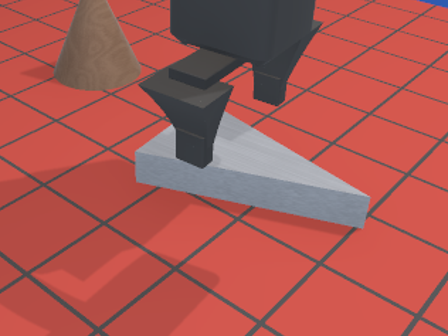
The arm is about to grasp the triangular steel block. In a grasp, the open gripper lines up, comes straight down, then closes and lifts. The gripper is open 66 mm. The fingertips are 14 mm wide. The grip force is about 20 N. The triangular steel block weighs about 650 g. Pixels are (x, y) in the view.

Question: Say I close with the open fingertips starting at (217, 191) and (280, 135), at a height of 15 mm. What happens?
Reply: It's held firmly, and lifts cleanly.
